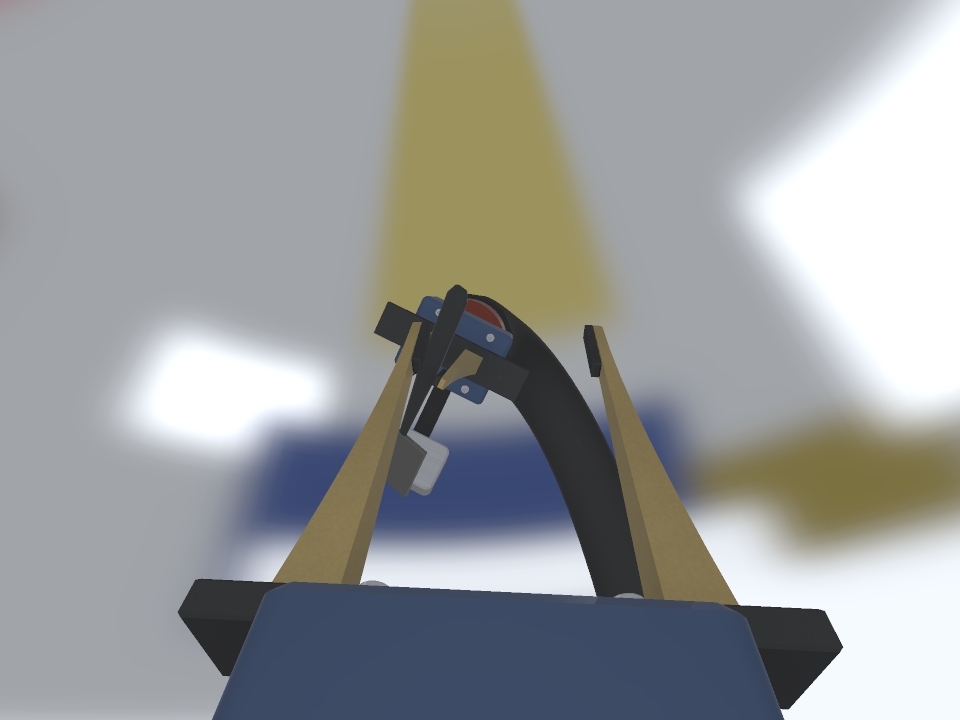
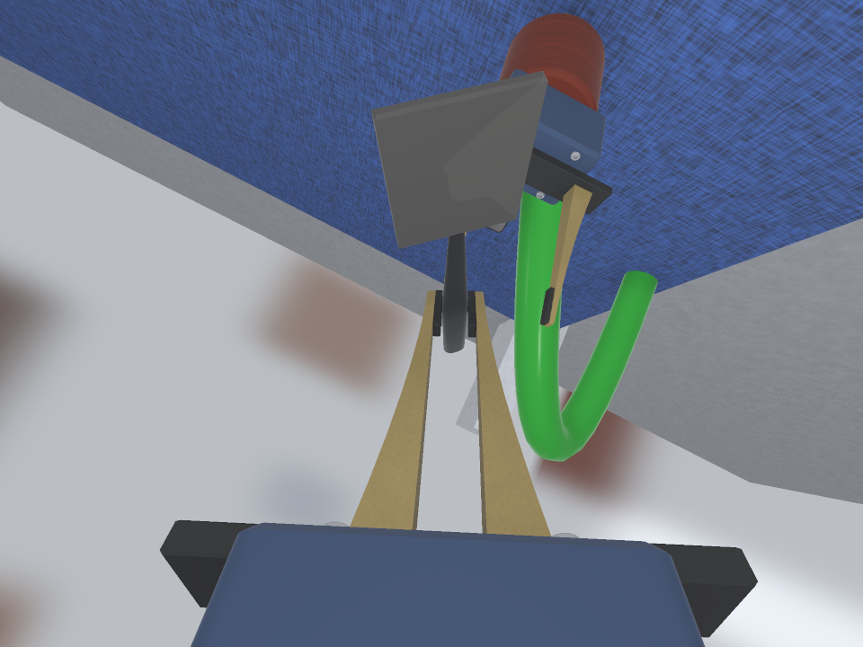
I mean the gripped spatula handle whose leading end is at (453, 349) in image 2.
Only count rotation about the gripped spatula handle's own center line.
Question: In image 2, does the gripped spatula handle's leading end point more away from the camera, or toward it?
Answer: away
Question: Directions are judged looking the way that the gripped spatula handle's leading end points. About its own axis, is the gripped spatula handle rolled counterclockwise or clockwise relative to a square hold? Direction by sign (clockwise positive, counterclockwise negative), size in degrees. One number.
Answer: -17
